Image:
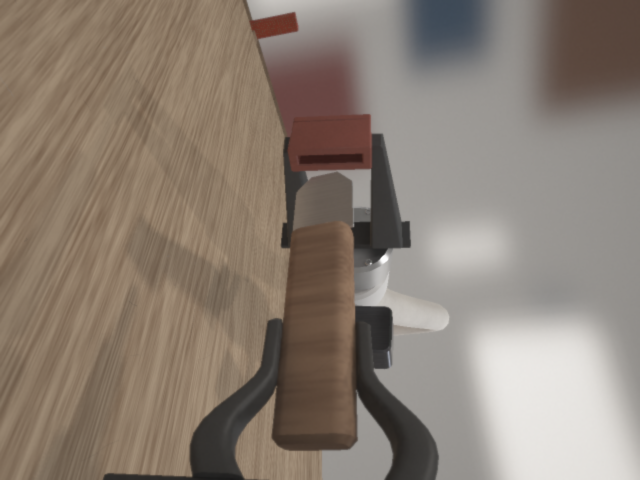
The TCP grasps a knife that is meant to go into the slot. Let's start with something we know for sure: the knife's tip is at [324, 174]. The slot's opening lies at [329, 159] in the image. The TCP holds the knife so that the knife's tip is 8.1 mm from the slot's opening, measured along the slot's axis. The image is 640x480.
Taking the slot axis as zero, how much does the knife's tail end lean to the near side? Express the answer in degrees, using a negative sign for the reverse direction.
-1
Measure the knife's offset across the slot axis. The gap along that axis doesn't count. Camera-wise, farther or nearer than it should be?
Farther
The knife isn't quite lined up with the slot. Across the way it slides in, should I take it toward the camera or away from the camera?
toward
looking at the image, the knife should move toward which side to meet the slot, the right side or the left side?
the right side
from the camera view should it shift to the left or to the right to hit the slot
to the right
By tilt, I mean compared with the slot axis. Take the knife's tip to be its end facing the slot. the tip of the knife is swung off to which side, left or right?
left
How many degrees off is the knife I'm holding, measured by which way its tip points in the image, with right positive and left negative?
-2°
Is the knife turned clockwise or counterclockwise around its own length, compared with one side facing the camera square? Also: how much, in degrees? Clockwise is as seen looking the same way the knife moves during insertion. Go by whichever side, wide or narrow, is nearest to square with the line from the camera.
counterclockwise, 19°
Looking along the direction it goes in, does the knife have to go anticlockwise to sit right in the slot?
No
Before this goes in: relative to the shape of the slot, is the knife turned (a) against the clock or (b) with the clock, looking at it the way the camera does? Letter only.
a
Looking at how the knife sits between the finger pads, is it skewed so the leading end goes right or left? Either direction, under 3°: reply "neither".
neither
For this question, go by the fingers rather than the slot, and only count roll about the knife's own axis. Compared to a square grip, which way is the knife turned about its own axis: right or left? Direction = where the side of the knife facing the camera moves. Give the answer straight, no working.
left
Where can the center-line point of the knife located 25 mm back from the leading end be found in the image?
[322, 217]
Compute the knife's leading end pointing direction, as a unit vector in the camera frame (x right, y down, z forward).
[0.03, -0.79, 0.61]
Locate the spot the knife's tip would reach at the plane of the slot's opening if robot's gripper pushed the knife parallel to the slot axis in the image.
[325, 162]
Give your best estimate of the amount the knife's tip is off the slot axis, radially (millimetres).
2.7 mm
